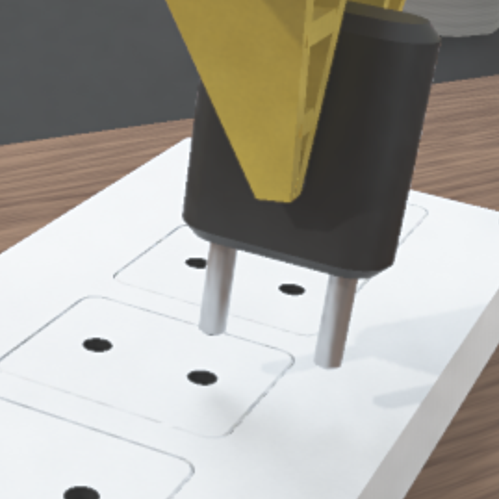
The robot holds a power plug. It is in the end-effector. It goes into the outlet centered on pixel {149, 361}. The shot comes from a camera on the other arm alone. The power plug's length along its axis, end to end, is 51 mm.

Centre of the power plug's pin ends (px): (268, 348)
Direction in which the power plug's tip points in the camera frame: [-0.13, 0.87, 0.48]
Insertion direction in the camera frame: [-0.09, 0.83, 0.55]
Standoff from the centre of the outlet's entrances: 9 mm
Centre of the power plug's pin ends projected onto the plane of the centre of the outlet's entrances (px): (261, 397)
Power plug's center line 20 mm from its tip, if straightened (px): (284, 225)

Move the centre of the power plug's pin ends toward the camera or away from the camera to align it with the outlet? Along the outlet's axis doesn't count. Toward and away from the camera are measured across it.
Away

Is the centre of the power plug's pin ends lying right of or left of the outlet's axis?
Right

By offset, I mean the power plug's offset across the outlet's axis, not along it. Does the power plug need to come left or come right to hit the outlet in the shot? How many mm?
Left, 18 mm

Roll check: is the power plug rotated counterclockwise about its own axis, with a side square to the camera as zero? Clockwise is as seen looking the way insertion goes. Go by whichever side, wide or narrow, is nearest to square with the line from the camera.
No

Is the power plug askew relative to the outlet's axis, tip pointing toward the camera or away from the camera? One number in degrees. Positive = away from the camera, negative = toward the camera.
-4

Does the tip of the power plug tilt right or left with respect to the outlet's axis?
Left

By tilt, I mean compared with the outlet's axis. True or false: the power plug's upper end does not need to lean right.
true
